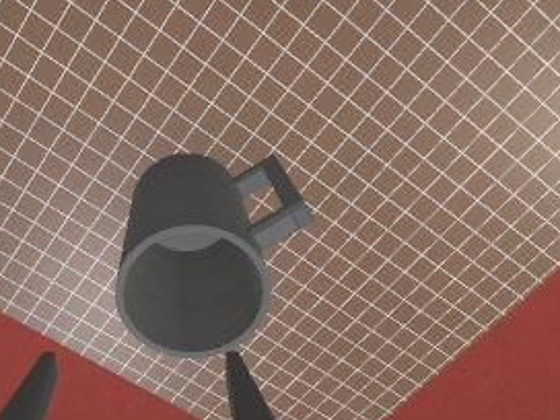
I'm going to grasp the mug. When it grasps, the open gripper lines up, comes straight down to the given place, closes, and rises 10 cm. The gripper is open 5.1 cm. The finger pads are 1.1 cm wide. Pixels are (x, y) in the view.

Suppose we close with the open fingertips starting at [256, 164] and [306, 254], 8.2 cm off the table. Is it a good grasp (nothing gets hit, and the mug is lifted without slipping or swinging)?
Yes.
